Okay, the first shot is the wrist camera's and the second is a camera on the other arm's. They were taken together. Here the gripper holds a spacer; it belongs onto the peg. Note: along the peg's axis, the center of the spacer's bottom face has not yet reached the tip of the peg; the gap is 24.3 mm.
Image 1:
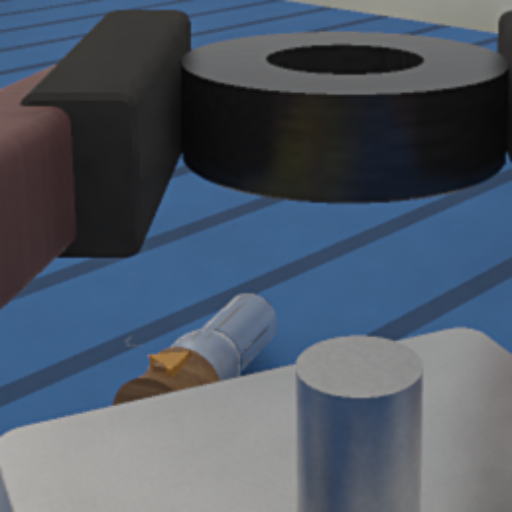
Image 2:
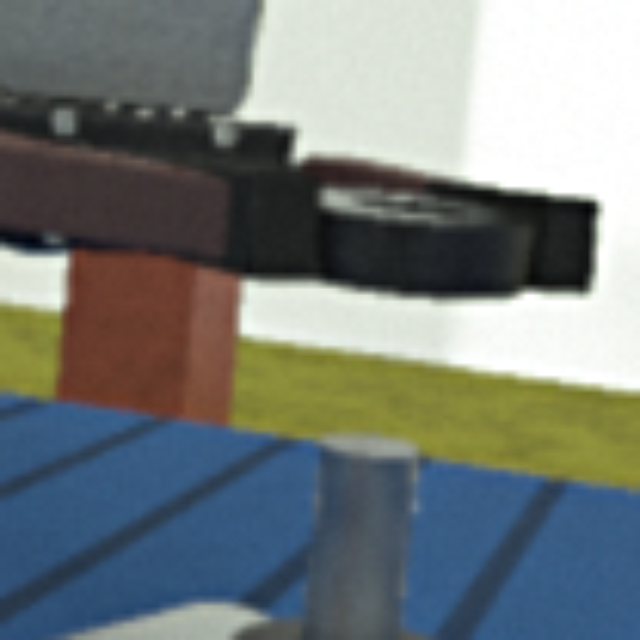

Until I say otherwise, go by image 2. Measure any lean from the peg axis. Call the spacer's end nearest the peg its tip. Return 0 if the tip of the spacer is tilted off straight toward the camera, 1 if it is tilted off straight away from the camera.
1
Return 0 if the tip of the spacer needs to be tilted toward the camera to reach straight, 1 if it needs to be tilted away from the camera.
0
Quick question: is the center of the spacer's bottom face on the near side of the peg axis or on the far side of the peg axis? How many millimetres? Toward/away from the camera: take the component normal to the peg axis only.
0 mm
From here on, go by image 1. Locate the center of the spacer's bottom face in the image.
[344, 154]
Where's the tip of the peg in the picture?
[359, 365]
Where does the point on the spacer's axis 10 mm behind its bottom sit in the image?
[345, 63]
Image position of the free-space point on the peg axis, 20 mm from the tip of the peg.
[359, 194]
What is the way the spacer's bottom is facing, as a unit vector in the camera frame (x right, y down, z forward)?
[-0.01, 0.99, 0.14]
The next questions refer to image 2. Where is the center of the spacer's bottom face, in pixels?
[401, 279]
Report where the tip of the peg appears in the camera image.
[370, 445]
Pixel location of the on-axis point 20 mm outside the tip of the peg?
[385, 308]
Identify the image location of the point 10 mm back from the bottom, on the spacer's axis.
[409, 210]
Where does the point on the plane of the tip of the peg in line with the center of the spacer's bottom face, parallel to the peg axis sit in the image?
[383, 446]
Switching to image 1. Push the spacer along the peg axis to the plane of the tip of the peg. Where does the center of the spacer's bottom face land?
[344, 361]
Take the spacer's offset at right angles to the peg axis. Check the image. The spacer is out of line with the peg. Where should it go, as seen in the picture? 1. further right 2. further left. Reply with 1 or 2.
1
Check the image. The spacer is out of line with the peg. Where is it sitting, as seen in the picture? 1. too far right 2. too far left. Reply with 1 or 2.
2
